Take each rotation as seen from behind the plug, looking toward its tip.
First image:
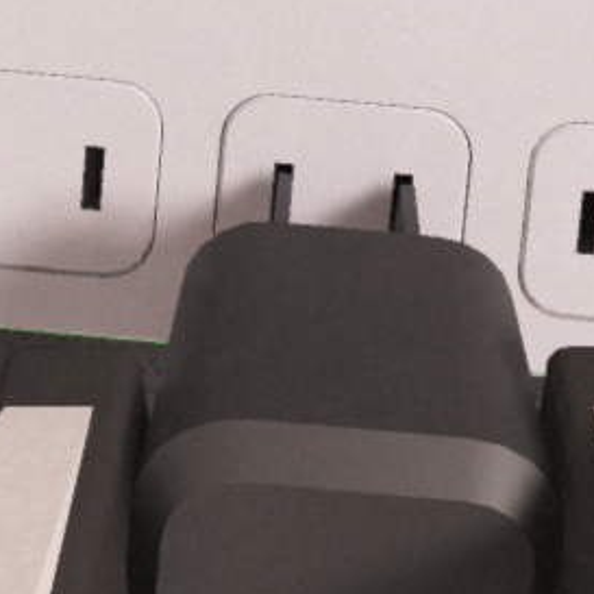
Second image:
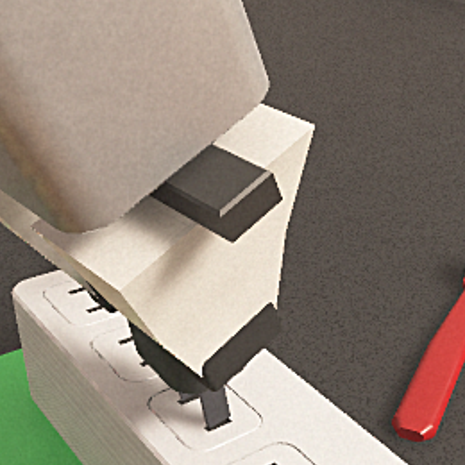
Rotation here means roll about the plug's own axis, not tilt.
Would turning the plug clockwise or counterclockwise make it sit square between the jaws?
Counterclockwise
